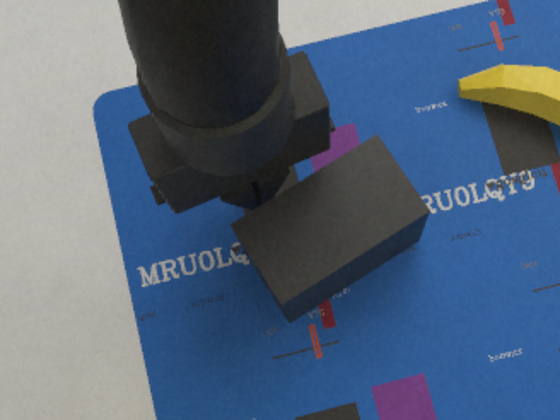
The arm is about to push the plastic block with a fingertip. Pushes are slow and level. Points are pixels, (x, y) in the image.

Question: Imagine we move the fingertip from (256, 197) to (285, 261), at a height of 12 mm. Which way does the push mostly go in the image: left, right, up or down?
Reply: down

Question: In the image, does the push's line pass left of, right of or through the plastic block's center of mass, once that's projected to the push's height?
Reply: Left of it

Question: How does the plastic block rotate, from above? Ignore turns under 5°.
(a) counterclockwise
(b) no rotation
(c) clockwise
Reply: a
